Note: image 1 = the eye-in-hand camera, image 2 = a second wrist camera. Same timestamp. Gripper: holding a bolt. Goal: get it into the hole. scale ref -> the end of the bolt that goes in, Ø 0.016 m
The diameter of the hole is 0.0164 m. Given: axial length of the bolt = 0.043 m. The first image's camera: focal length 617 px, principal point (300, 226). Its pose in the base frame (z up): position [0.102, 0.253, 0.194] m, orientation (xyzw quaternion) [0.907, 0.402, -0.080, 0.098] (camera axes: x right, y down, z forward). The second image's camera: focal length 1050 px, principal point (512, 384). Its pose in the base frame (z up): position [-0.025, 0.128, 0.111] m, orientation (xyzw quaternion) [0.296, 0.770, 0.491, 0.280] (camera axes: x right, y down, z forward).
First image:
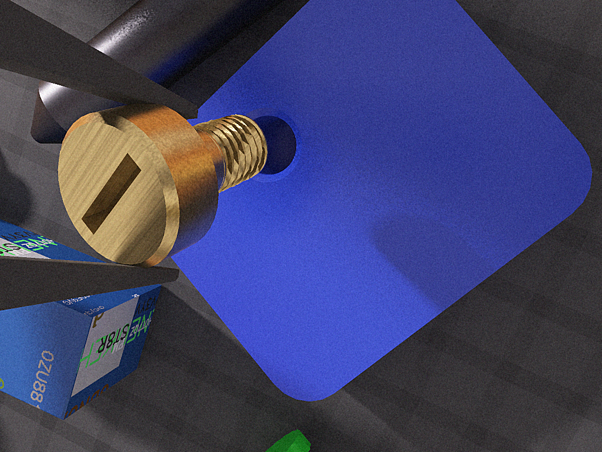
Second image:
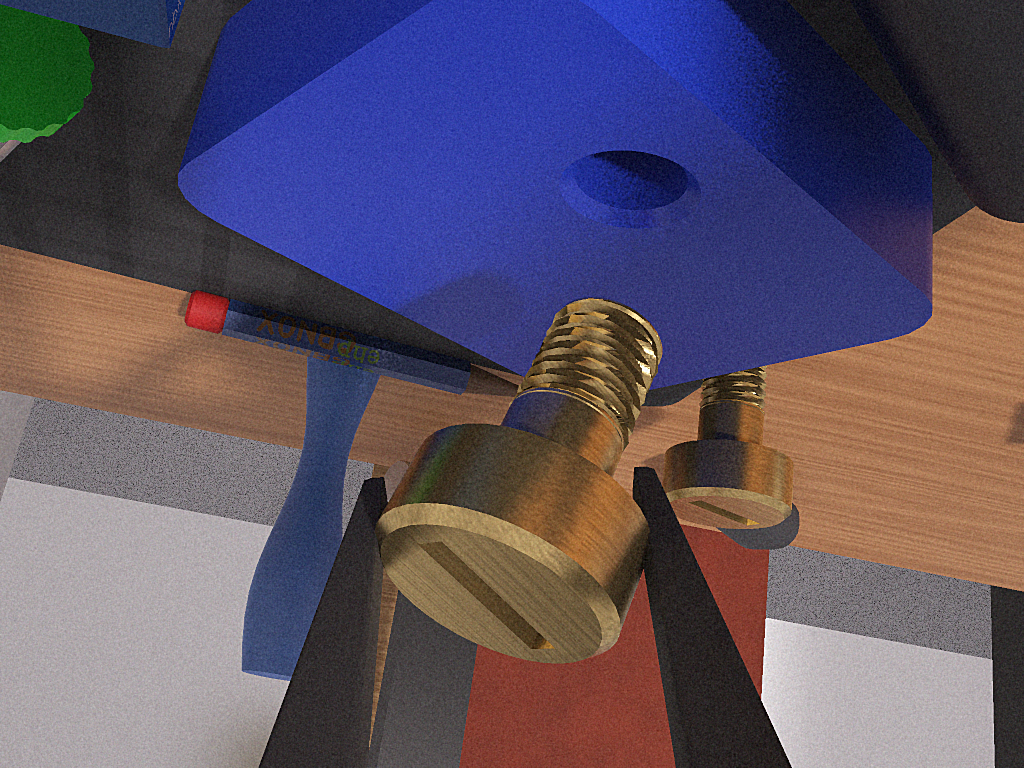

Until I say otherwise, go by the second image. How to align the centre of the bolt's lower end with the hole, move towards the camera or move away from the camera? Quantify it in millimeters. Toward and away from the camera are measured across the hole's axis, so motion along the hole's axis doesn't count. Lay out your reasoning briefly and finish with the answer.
The second image: tip at (609, 336), hole at (629, 191)
The first image: tip at (242, 145), hole at (265, 145)
Let g be the gap along the axis, d the offset away from the second image's camera, and s the offset to the right in the second image
s ≈ -0.4 mm
In the second image it looks 19.6 mm out along the axis: 0.85 g + 0.53 d = 19.6
In the first image it looks 5.7 mm out along the axis: 0.28 g - 0.96 d = 5.7
Solving: g = 22.6 mm, d = 0.7 mm
Final answer: 0.7 mm towards
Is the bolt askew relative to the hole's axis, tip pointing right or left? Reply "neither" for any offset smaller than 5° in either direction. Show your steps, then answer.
Tip at (609, 336)
30 mm back along its center line: (529, 510)
If it were straight, that would be at (583, 551)
The difference has a component of 57.5 px left
At about 8.11 px/mm, that's 57.5 / 8.11 = 7.1 mm
Its back end leans asin(7.1 / 30) = 14° that way, so its tip points right
Final answer: Right
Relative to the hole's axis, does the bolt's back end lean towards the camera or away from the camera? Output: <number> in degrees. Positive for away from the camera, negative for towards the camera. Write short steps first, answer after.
If it were straight, the bolt would be seen about 66° from end-on
It's seen about 50° from end-on
Its back end leans 66 - 50 = 16° towards the camera, so its tip points away from the camera
Final answer: -16
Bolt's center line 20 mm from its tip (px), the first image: (188, 166)
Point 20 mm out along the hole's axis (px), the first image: (243, 144)
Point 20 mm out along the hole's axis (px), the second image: (614, 316)
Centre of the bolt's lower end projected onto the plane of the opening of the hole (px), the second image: (626, 194)
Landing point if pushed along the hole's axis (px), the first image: (268, 146)
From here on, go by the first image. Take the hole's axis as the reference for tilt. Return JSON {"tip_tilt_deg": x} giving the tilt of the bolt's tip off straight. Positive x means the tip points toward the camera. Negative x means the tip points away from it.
{"tip_tilt_deg": 17}
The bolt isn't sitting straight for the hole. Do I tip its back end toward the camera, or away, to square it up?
Toward
